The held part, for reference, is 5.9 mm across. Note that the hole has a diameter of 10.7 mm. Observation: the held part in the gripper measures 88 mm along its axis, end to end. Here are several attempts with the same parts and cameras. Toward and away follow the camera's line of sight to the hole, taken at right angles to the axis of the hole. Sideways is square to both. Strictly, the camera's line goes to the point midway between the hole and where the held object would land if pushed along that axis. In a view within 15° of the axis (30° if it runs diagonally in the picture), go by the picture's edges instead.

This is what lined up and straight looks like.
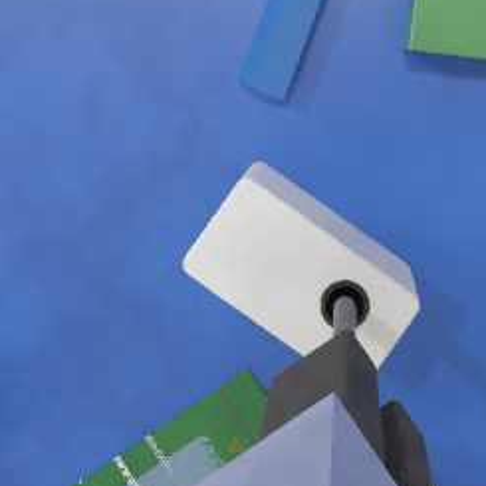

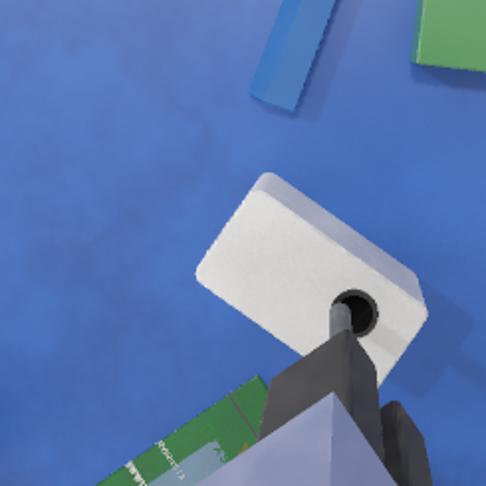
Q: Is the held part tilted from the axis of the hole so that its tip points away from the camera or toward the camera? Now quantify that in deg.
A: away, 1°

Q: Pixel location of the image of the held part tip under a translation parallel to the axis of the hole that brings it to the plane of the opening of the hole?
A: (339, 306)

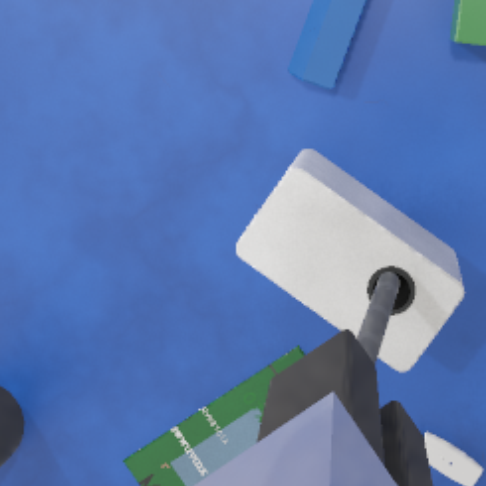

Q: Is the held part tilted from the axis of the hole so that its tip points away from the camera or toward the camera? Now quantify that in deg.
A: toward, 4°

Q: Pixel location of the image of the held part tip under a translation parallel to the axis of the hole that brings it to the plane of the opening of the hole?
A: (389, 271)

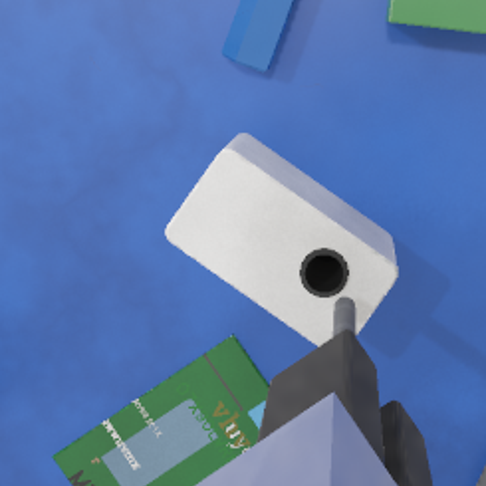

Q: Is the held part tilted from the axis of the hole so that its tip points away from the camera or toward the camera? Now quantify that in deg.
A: away, 2°

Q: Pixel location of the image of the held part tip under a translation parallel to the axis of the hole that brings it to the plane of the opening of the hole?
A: (345, 300)

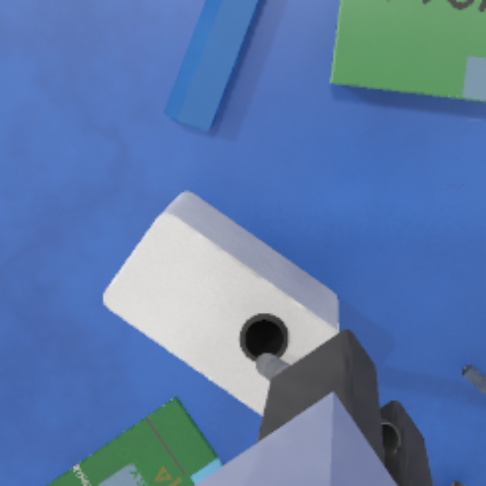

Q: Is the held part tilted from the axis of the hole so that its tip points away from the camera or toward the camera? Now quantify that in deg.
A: away, 16°

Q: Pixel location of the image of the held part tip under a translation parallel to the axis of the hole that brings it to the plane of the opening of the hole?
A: (268, 353)

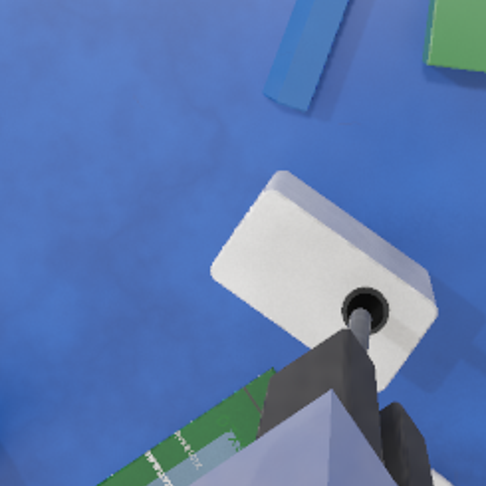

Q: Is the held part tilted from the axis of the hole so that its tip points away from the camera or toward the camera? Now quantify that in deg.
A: away, 3°

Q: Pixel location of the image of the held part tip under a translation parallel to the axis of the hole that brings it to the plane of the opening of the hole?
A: (360, 306)

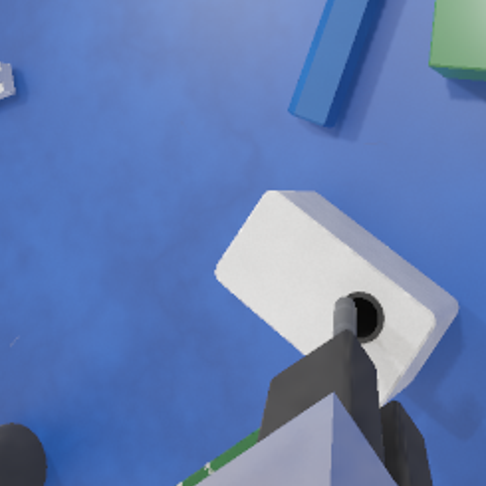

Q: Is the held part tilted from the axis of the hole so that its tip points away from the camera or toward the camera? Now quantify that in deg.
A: away, 13°

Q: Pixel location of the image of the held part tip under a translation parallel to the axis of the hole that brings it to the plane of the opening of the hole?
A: (346, 306)

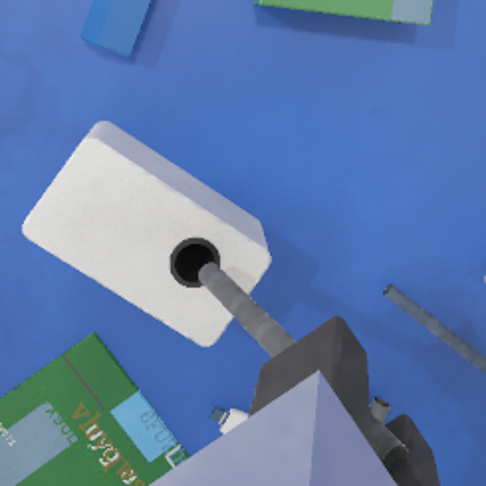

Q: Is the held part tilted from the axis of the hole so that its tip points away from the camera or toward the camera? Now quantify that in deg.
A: toward, 6°

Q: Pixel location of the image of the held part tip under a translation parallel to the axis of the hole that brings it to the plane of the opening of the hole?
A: (208, 263)
